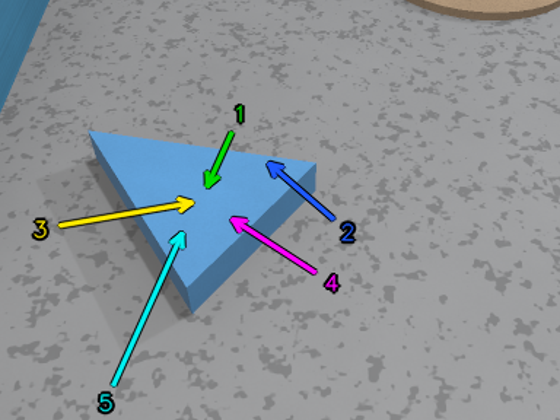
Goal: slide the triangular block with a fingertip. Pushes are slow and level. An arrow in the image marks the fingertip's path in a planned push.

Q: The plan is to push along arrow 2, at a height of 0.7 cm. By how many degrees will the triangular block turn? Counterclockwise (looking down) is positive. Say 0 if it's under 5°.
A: 32
